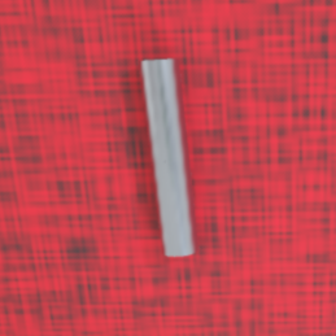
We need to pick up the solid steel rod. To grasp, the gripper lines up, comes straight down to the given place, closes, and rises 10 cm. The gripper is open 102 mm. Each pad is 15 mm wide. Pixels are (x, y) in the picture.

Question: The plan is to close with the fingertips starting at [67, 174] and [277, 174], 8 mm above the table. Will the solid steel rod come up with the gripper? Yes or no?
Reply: Yes
